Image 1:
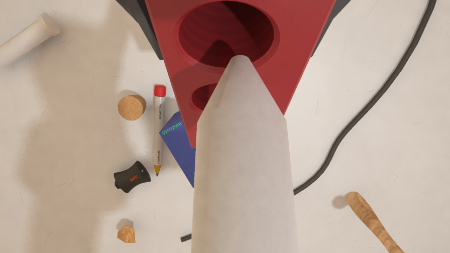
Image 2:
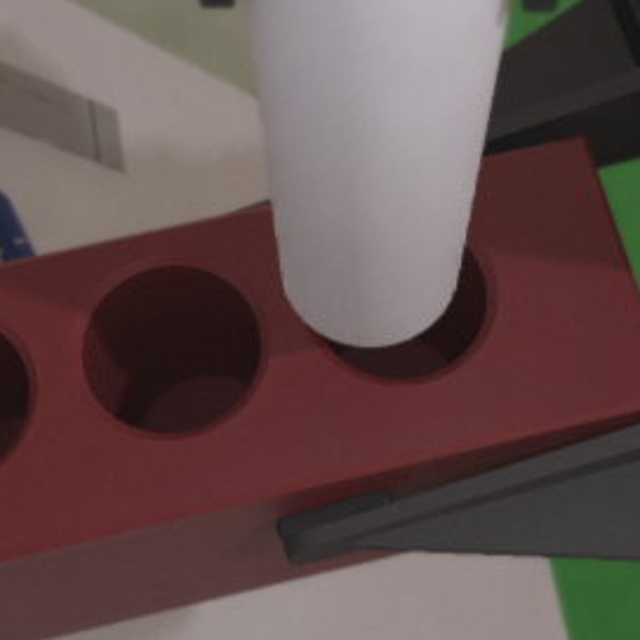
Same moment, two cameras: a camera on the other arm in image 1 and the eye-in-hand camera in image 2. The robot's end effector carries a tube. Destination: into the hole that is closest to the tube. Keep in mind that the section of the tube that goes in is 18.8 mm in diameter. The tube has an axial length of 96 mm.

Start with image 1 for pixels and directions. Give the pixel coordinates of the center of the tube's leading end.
(239, 61)
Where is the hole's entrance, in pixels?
(226, 43)
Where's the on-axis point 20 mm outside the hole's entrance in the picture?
(225, 125)
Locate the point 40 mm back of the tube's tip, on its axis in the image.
(244, 245)
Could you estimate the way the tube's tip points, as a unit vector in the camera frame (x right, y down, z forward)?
[0.00, -0.91, 0.41]
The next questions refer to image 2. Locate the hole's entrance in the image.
(398, 292)
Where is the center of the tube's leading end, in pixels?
(367, 321)
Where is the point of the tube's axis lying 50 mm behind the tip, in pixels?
(374, 98)
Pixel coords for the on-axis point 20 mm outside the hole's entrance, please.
(403, 219)
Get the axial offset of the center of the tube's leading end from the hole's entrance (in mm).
1 mm
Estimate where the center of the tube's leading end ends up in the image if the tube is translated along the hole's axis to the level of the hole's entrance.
(367, 325)
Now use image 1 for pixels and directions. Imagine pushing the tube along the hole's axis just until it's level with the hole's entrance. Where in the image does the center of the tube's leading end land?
(239, 56)
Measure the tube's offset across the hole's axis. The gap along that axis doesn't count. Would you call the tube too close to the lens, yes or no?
No
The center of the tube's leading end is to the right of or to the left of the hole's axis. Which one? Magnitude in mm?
right, 3 mm
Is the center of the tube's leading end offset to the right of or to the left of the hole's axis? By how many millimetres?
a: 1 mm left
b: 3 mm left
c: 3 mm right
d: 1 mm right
c
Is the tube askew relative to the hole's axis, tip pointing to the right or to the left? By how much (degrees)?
0°
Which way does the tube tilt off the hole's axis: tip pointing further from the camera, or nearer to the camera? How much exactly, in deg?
0°
